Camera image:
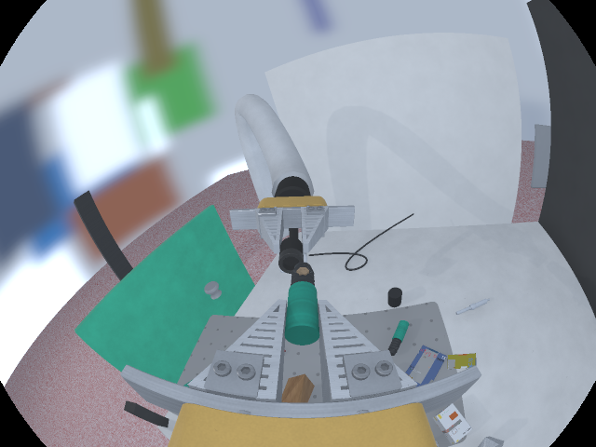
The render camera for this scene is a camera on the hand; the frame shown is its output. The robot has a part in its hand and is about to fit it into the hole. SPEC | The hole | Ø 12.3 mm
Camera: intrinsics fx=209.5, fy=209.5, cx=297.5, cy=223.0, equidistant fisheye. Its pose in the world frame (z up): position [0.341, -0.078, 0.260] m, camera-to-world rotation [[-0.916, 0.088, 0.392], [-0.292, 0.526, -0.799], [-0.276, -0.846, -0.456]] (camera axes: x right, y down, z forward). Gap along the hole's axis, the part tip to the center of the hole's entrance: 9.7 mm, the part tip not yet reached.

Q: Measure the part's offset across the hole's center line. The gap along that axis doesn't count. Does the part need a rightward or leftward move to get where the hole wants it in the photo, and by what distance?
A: Leftward, 8.0 mm
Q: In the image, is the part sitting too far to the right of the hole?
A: Yes
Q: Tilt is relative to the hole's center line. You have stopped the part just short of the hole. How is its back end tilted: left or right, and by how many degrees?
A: Left, 2.3°
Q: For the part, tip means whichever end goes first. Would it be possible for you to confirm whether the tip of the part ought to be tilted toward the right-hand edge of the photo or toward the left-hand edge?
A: It ought to be tilted toward the left-hand edge.
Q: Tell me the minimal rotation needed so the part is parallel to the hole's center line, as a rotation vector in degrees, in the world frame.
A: [-2, -1, 2]
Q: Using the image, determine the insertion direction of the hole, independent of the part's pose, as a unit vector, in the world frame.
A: [0.33, -0.94, -0.06]
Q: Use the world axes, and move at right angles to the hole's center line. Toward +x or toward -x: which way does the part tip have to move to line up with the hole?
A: +x
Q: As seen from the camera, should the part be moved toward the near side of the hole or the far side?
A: far
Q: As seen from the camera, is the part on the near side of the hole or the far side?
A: near
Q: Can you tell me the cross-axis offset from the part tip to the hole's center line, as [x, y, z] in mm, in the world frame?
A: [8.0, 2.9, -0.7]
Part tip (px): (302, 268)
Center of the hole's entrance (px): (291, 264)
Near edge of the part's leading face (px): (302, 261)
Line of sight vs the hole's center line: 35.6 deg
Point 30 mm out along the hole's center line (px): (290, 293)
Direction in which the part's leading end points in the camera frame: [0.03, -0.40, 0.92]
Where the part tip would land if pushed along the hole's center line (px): (302, 260)
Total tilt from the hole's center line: 2.6 deg
